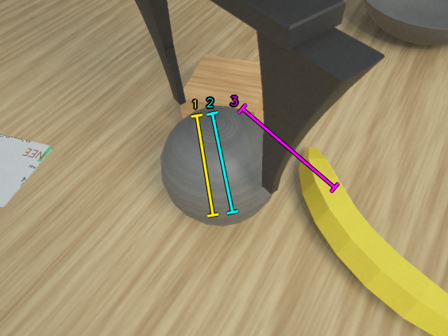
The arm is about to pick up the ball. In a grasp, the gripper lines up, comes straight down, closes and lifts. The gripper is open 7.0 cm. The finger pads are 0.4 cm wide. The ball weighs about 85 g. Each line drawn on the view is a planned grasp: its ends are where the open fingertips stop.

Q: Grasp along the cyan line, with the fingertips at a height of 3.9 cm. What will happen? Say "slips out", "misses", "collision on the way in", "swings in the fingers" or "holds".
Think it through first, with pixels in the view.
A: Open fingertips: [212, 113] and [232, 212]
Way in: clear.
The fingers overlap it by 2.6 cm from their tips.
Width at the pads: 6.2 cm
Once gripped, the pads press on it about 10° from head-on.
Weight: about 85 g
Center of mass: [220, 166], 0.3 cm horizontally from the middle of where it's gripped
The pads can hold that.
Answer: holds
